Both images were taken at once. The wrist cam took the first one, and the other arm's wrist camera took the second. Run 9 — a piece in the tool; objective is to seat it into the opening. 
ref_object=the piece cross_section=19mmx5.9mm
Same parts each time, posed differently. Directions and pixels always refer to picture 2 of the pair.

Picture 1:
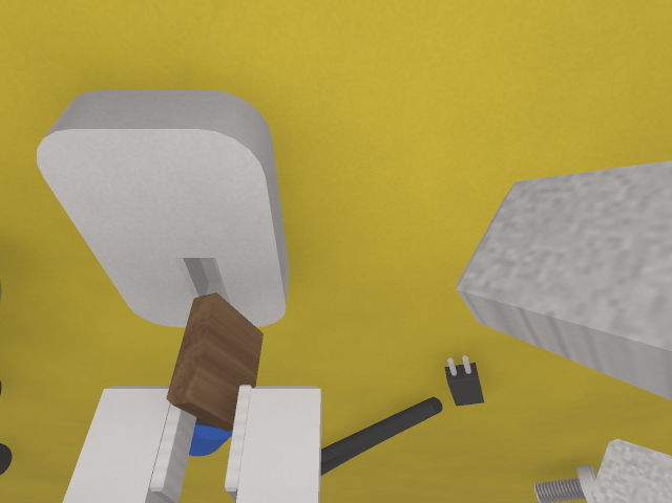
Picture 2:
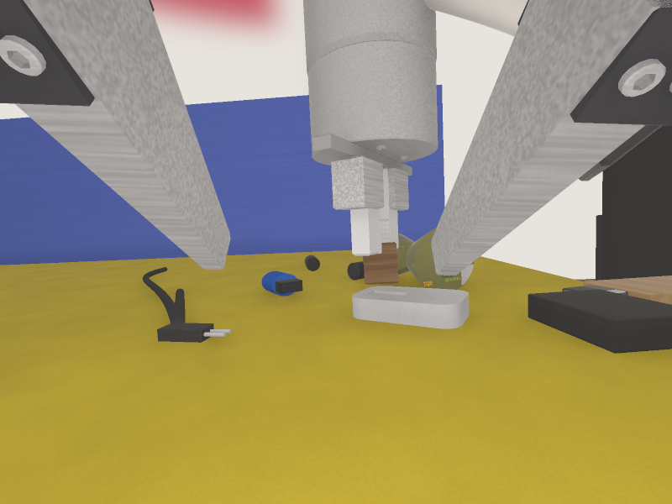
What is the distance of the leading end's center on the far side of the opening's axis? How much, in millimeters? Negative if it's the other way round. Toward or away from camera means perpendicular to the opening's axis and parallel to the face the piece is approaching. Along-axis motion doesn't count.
-6.1

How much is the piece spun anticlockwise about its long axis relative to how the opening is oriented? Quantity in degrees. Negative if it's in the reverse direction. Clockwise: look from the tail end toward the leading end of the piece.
22.6

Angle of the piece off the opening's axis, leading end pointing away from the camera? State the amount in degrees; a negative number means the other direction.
-2.5

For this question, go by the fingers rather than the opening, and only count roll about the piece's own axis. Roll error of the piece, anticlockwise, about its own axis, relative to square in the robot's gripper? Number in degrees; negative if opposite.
22.6

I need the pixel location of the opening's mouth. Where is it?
(387, 293)

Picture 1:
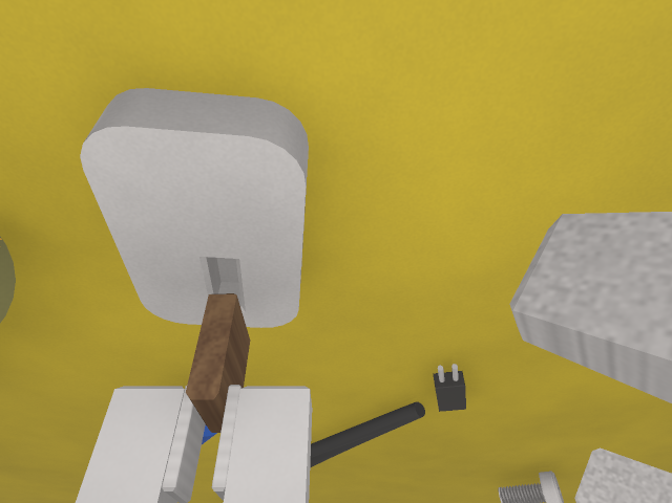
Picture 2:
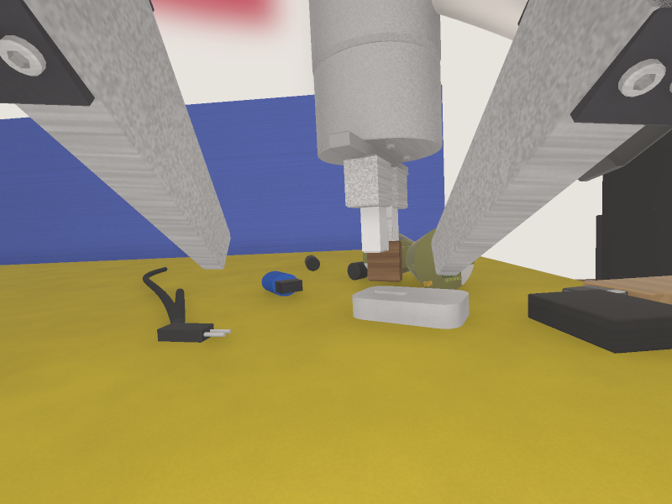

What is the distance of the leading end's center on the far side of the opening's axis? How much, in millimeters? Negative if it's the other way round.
-2.6

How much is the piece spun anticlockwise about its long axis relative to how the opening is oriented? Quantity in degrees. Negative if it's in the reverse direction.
5.5

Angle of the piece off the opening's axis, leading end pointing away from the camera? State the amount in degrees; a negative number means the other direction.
0.3

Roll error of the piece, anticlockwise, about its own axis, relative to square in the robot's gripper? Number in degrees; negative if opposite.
0.0

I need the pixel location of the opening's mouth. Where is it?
(387, 293)

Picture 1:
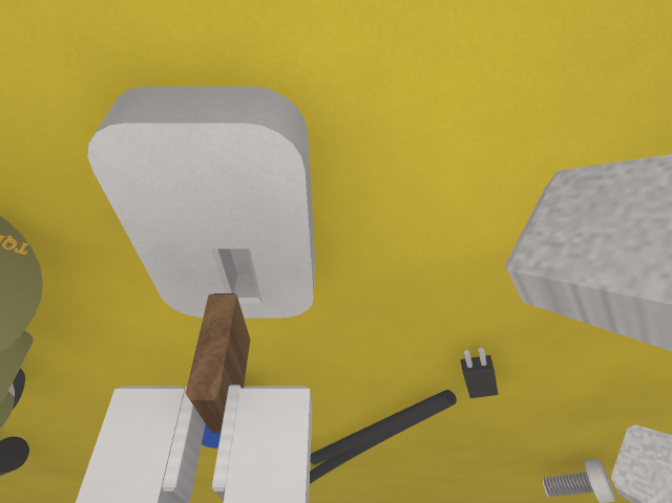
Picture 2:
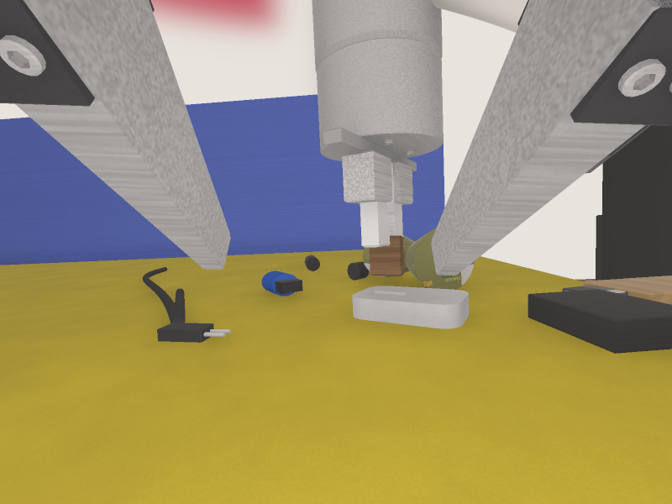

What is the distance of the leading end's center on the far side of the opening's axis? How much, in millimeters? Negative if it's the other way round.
0.0

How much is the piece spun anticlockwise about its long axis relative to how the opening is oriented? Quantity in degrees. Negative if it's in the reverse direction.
0.0

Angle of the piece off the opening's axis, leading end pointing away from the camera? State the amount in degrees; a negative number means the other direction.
0.0

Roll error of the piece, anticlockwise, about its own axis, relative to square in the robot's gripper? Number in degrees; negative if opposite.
0.0

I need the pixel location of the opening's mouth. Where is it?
(387, 293)

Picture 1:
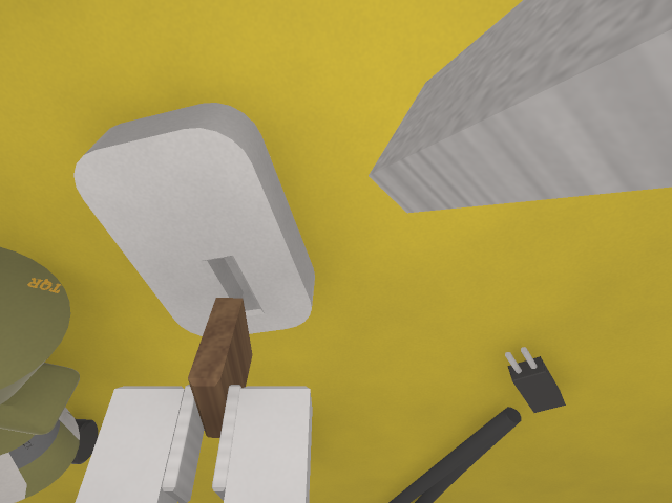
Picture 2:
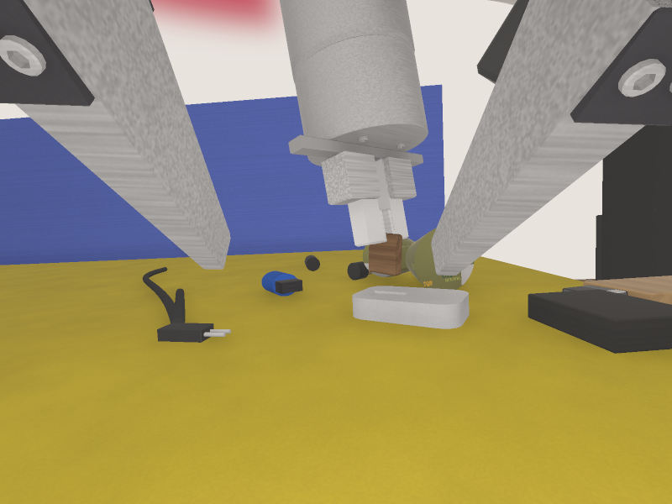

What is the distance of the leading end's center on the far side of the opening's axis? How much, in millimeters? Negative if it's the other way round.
-3.0

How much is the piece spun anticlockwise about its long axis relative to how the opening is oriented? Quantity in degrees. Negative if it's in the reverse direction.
-14.3

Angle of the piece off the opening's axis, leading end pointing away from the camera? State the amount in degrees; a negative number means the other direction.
3.6

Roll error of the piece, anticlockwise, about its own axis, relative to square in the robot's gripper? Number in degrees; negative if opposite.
-0.3

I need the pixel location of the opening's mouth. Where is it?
(387, 293)

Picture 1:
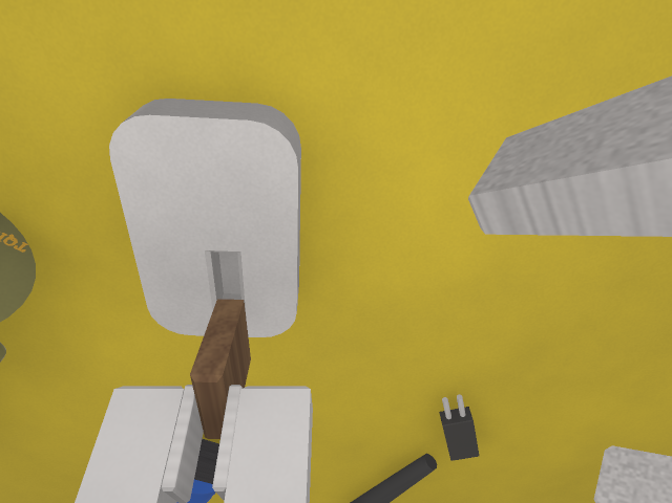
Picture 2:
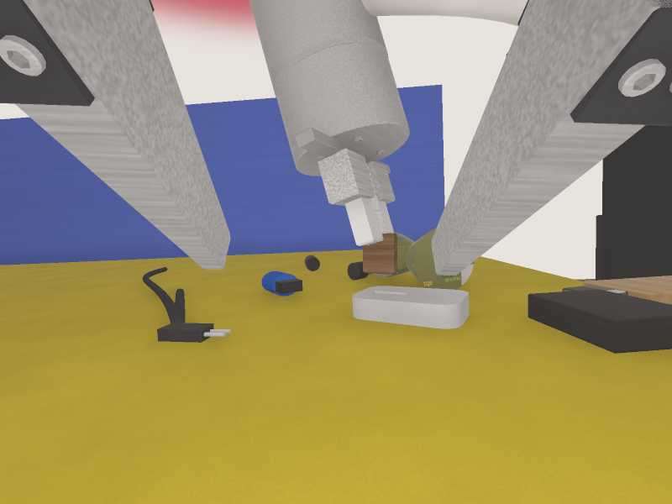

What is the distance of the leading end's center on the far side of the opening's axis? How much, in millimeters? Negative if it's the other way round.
-3.0

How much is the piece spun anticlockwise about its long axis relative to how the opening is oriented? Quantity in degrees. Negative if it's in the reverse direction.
1.9

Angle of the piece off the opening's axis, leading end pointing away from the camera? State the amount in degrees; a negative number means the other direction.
-0.5

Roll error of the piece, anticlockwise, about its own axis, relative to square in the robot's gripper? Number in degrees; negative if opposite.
-1.6

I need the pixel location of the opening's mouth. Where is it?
(387, 293)
